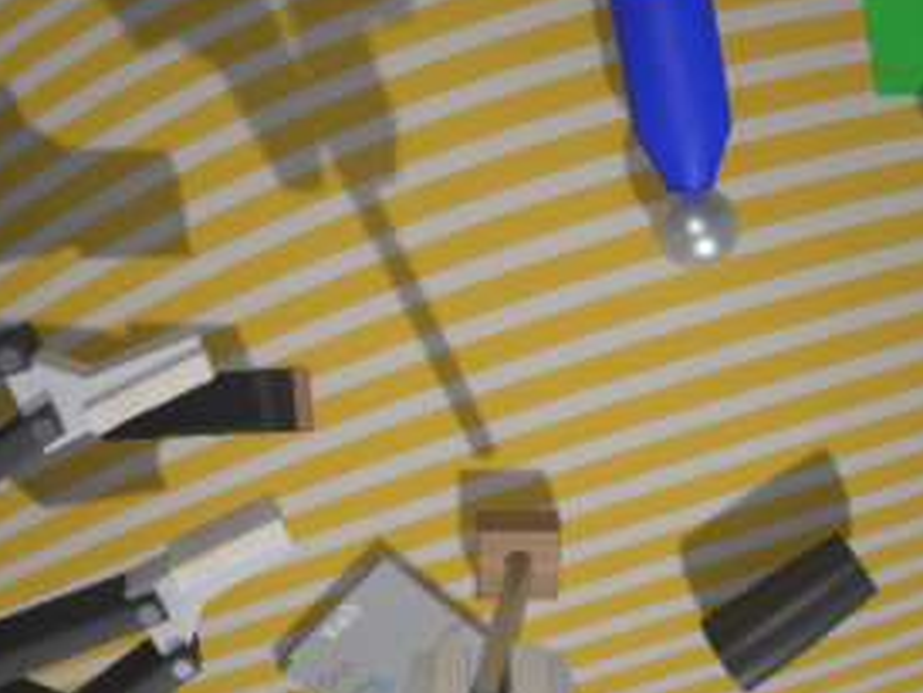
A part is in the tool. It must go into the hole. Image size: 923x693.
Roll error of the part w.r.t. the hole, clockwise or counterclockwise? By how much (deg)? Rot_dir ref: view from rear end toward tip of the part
Can't tell exactly from this view: somewhere between 28 deg clockwise and 7 deg counterclockwise. I'd look again from closer, or from another side.
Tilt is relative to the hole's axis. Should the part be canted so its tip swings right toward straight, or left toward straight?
Left
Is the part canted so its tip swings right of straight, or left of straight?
Right
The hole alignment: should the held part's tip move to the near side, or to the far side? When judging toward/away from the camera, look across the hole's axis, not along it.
Far side
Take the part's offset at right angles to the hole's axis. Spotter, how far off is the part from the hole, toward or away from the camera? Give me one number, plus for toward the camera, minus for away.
+3.2 mm
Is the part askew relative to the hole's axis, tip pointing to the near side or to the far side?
Far side
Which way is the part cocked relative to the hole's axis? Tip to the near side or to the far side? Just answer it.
Far side
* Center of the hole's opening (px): (518, 562)
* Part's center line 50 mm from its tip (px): (495, 668)
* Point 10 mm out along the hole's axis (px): (520, 584)
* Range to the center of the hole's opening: 19.0 cm
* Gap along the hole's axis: 8.1 mm
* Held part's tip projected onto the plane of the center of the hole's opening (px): (518, 550)
